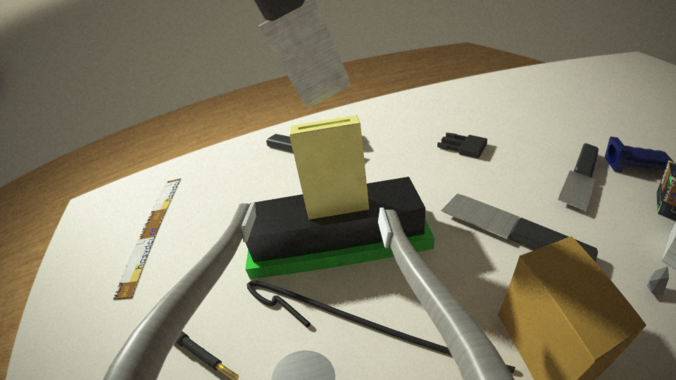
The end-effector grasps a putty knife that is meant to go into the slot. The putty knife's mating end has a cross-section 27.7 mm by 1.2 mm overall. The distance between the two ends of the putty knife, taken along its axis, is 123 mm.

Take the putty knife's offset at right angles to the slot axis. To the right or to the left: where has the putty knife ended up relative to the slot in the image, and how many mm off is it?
To the right, 5 mm
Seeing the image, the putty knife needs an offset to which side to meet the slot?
The left
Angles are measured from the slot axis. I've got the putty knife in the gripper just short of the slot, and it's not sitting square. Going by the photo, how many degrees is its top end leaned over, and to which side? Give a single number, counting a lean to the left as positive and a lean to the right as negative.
14.0°
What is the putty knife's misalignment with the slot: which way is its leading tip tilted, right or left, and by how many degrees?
Right, 14.0 degrees
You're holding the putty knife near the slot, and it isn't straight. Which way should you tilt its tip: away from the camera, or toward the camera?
toward
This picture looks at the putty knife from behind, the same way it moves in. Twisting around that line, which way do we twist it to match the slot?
Clockwise.
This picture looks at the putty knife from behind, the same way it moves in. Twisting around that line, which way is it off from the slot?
Counterclockwise.
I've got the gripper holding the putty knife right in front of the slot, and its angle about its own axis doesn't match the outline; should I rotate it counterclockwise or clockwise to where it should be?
Rotate it 10.6° clockwise.
